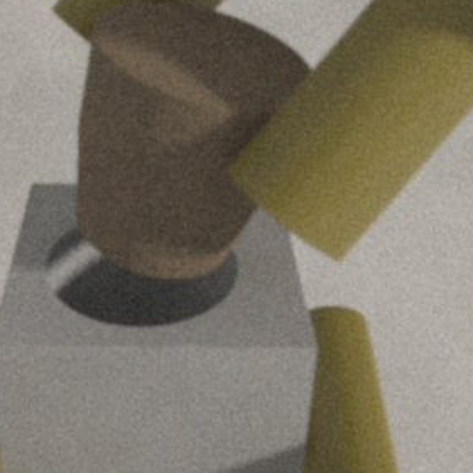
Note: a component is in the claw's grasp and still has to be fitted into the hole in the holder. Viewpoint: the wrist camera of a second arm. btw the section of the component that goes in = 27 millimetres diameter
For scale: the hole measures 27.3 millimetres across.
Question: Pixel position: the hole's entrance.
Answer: [142, 263]
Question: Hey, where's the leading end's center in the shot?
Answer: [153, 224]
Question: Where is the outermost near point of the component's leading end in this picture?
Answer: [152, 276]
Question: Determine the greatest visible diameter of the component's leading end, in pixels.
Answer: 157
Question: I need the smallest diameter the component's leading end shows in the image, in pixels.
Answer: 93
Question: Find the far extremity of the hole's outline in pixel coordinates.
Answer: [143, 211]
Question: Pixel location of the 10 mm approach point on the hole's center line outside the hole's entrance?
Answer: [142, 203]
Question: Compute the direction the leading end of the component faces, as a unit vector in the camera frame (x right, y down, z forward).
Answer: [-0.26, 0.83, 0.49]
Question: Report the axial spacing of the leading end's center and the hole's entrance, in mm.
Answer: 5.8
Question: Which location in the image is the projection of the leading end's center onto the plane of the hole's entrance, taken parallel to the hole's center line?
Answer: [153, 258]
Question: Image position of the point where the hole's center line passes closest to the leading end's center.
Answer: [142, 229]
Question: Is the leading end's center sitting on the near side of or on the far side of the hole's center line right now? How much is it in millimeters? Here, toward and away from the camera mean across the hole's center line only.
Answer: 1.1 mm to the far side
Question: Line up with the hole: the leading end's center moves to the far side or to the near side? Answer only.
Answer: near side
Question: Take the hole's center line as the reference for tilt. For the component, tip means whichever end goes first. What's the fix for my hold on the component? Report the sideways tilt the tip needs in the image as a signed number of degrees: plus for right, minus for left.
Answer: 13°
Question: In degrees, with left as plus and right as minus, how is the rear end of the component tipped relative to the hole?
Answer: -13°
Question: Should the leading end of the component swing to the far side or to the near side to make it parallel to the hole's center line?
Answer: near side
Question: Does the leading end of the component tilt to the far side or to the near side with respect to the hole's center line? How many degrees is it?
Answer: 4° to the far side
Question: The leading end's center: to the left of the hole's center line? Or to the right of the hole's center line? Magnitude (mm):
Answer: 1.6 mm right
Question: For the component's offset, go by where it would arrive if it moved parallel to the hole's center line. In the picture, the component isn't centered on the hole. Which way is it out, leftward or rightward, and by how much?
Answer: Rightward, 1.6 mm
